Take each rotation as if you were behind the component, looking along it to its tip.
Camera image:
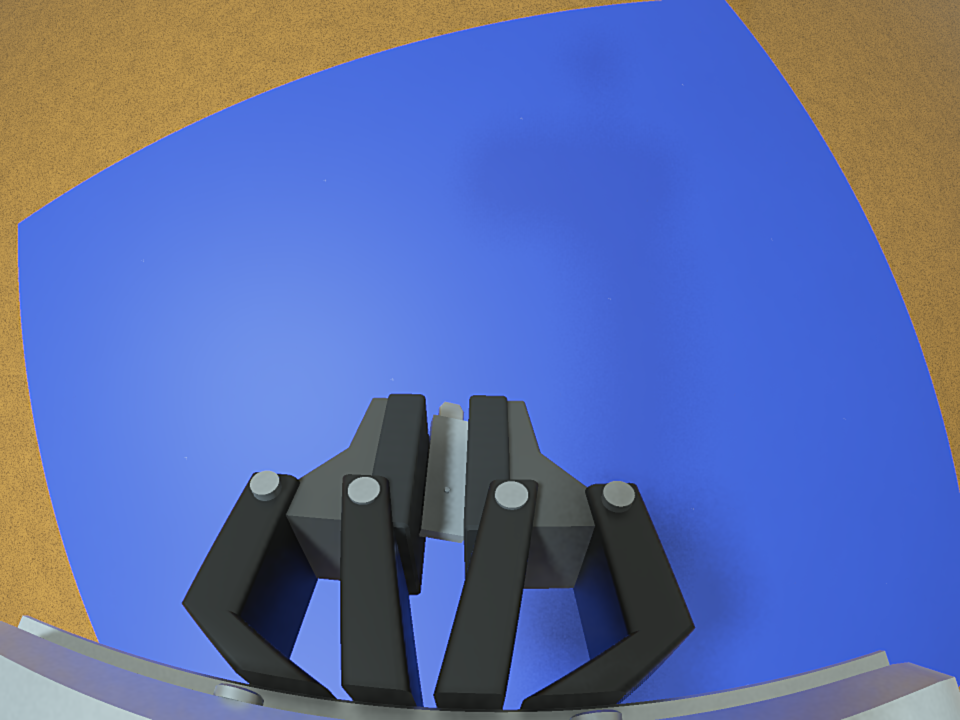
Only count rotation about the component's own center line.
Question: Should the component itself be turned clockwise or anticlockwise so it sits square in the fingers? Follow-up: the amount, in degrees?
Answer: 16 degrees anticlockwise
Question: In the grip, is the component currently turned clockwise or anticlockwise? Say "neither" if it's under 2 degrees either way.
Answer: Clockwise
